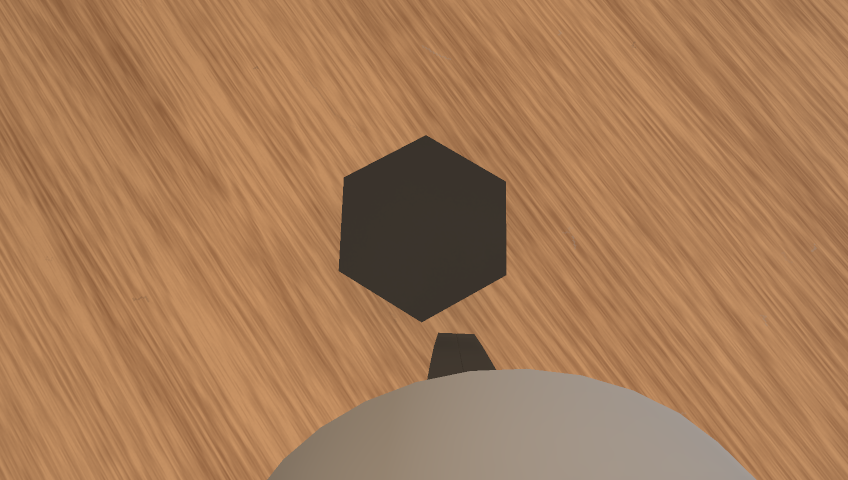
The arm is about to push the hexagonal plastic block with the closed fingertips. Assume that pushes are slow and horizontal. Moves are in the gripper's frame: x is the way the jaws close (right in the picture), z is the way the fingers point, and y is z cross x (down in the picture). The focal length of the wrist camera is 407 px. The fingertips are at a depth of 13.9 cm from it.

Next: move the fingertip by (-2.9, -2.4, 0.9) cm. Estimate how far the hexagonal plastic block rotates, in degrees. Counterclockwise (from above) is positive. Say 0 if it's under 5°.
-39

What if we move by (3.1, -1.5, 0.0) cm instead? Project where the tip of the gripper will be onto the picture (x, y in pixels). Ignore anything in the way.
(549, 303)

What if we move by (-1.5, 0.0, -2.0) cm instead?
(408, 370)
